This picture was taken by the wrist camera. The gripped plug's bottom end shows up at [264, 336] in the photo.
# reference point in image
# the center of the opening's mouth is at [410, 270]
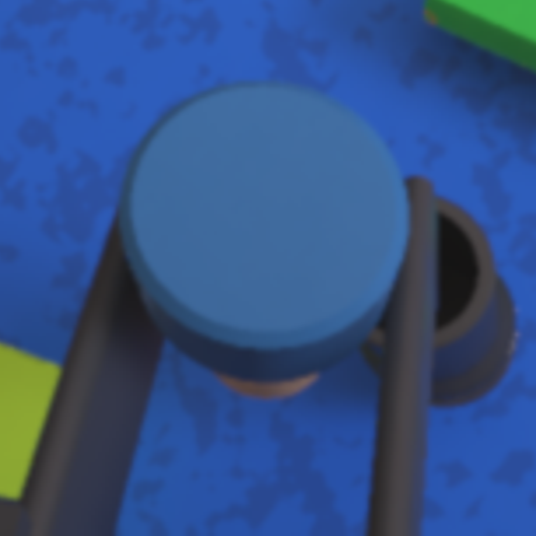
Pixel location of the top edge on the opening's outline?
[411, 205]

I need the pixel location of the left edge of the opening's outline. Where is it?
[341, 268]

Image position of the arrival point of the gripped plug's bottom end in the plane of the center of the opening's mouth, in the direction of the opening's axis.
[280, 345]

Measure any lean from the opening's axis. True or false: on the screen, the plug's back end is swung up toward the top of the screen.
True

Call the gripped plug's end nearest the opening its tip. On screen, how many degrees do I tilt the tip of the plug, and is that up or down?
7.0°, up

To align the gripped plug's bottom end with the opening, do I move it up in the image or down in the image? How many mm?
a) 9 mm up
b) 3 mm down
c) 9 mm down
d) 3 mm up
a

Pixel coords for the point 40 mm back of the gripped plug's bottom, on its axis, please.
[263, 221]

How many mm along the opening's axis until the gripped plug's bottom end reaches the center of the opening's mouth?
Can't tell exactly from nearly end-on: roughly 4 to 19 mm. A look from the side would settle it.

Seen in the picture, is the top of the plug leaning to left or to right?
right

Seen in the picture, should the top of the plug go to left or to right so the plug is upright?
left

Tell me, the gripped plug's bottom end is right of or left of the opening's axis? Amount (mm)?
Left, 14 mm

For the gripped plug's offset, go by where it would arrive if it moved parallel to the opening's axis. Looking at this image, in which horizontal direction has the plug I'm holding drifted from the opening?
To the left.
